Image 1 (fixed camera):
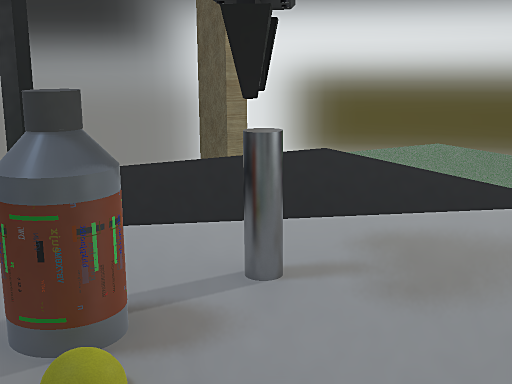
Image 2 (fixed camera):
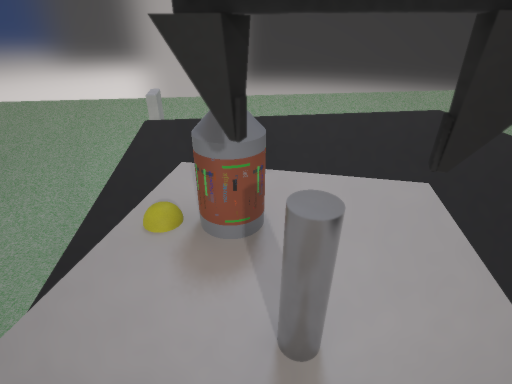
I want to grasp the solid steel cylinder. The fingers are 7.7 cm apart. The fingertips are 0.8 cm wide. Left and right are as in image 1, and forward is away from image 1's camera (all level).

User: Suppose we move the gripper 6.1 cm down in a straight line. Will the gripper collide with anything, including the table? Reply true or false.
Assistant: false
